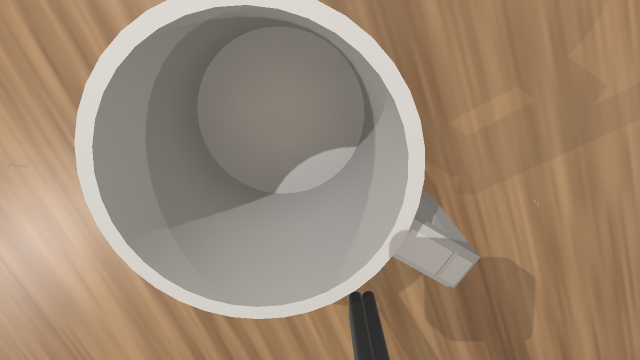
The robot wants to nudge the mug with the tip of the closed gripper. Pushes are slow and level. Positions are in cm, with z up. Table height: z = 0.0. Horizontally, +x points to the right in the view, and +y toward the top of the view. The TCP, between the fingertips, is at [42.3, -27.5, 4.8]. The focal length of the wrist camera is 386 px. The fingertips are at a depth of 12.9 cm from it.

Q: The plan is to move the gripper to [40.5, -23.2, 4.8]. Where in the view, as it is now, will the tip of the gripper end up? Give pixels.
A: [305, 182]

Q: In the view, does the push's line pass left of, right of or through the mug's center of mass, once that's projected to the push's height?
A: Through it

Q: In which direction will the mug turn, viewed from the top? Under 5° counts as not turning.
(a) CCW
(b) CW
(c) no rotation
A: c

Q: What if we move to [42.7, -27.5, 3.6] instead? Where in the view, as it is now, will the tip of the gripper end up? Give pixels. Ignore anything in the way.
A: [366, 284]

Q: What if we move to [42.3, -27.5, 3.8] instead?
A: [357, 286]

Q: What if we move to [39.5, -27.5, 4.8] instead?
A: [278, 305]
